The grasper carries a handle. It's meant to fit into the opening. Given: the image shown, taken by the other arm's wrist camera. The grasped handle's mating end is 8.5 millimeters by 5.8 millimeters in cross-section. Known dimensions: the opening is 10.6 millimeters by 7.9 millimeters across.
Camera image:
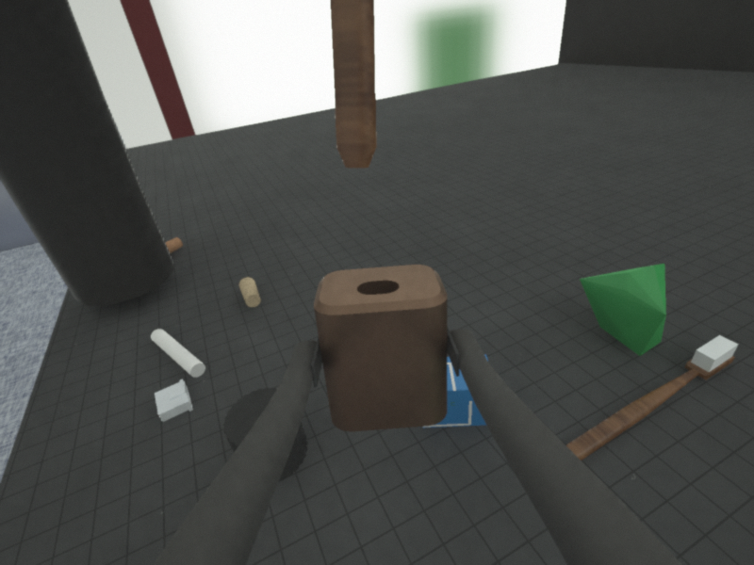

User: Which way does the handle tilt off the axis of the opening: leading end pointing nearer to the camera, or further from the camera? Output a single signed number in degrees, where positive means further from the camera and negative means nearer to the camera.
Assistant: -2.4
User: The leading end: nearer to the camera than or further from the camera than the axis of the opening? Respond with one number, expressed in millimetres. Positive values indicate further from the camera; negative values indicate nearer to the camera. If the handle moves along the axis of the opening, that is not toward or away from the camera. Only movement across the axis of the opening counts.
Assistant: -2.7
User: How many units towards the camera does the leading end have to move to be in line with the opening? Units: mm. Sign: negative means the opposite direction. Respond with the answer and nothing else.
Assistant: -2.7
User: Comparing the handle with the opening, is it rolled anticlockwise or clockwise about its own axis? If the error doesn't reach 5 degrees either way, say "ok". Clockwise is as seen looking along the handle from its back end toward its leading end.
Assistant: Clockwise
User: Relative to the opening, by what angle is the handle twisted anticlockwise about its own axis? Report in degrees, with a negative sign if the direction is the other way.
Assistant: -20.8
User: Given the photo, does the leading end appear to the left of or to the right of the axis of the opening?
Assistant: Left
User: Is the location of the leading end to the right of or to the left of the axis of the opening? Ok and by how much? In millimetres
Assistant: Left, 2.5 mm
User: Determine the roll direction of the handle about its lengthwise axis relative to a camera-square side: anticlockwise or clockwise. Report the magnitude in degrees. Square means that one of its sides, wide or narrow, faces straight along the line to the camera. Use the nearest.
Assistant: Clockwise, 22.1 degrees
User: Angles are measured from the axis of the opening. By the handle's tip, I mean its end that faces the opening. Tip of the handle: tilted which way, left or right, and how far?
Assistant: 3.6° to the left
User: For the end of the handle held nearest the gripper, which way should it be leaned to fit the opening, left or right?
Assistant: left
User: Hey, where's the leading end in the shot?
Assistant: (357, 167)
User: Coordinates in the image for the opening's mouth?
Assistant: (378, 287)
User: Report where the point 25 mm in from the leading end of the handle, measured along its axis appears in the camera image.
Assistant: (352, 30)
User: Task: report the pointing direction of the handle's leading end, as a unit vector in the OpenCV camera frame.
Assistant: [0.01, 0.93, 0.38]
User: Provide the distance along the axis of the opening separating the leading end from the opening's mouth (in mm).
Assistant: 29.8 mm
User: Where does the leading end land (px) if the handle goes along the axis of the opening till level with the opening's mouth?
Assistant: (368, 292)
